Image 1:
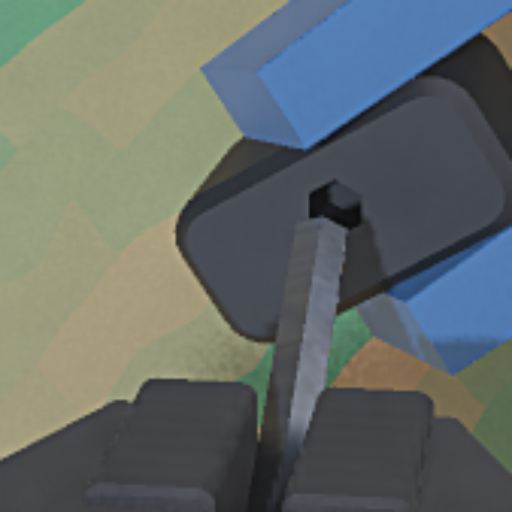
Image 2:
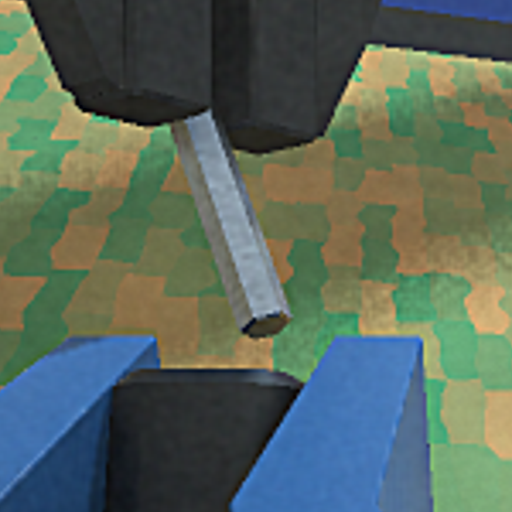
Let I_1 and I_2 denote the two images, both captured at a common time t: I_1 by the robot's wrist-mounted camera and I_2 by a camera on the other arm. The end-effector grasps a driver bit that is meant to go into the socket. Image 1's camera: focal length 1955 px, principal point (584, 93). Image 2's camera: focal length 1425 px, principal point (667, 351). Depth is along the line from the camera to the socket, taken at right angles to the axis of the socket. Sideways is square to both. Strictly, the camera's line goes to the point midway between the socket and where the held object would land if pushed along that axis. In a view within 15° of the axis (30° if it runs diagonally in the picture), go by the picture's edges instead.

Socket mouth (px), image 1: (335, 208)
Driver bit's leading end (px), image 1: (321, 234)
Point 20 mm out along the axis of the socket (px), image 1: (276, 310)
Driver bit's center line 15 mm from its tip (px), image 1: (296, 385)
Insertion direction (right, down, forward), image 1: [0.09, -0.30, 0.95]
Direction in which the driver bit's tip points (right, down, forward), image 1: [0.02, -0.67, 0.74]
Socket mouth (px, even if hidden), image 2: (263, 394)
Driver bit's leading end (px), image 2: (267, 328)
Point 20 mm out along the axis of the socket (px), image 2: (275, 163)
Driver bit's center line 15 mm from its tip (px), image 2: (215, 179)
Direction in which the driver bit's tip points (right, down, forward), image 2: [0.39, 0.87, -0.31]
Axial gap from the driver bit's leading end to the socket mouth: 5.6 mm
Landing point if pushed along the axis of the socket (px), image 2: (263, 394)
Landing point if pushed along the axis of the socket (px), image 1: (336, 208)
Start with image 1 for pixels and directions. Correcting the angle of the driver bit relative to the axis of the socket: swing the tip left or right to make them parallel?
Right
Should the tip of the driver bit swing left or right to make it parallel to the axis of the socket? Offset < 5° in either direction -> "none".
Right
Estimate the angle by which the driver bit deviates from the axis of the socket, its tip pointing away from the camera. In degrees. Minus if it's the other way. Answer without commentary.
-20
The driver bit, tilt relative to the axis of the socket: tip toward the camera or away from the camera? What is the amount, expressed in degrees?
Toward, 20°
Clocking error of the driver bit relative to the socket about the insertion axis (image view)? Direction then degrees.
CW 10 deg
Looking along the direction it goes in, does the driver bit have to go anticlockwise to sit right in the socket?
Yes
